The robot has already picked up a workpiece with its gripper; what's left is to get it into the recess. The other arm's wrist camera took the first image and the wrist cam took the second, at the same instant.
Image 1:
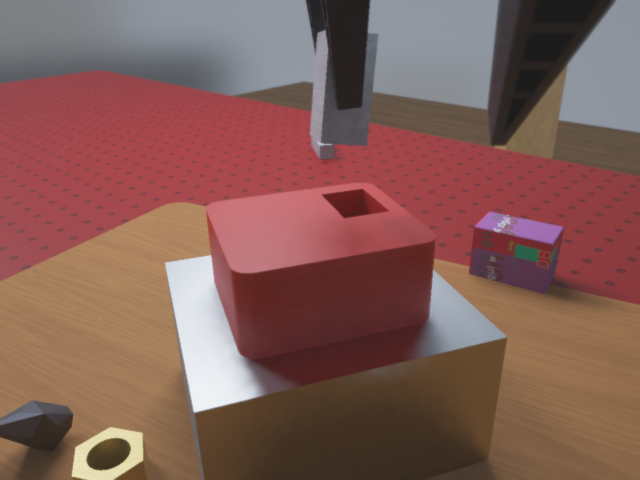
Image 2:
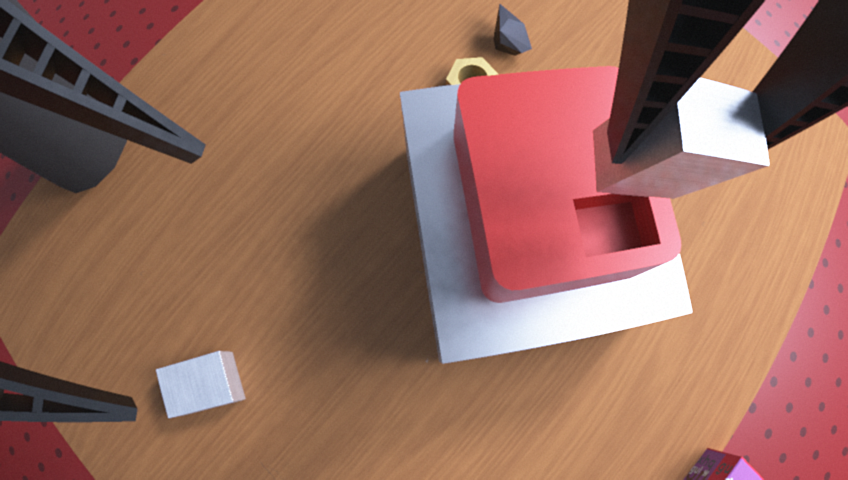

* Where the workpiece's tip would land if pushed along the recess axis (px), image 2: [601, 197]
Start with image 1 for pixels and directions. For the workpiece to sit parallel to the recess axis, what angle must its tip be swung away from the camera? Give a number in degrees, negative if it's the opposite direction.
9
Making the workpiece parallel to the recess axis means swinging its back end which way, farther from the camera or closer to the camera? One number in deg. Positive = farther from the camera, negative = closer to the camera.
-9
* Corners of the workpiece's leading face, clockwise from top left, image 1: [309, 135], [351, 137], [367, 146], [320, 143]
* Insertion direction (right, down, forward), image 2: [0.01, 0.24, 0.97]
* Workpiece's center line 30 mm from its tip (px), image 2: [700, 132]
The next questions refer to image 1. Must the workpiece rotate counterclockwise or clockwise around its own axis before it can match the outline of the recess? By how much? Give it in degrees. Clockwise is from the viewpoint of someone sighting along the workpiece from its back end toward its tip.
Counterclockwise, 9°
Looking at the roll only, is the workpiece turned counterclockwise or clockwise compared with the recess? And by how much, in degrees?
Clockwise, 9°
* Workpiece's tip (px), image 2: [634, 165]
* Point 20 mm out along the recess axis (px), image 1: [354, 156]
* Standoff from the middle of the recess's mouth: 28.4 mm
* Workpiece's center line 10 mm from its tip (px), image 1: [339, 114]
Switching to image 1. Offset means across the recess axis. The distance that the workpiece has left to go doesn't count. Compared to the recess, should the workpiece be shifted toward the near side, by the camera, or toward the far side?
Toward the far side, 6.7 mm.
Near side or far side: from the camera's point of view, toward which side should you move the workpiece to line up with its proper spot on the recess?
Far side
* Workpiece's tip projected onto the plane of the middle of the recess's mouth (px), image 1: [337, 208]
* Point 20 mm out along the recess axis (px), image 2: [642, 202]
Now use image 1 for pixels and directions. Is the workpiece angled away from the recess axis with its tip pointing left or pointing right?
Left
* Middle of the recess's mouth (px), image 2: [618, 221]
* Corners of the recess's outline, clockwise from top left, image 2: [572, 199], [646, 188], [661, 244], [586, 257]
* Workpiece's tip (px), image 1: [337, 140]
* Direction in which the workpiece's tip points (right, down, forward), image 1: [-0.08, 0.95, 0.29]
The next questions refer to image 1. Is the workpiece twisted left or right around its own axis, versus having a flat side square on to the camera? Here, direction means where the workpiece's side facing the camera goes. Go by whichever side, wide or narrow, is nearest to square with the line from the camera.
Right
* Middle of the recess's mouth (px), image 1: [354, 202]
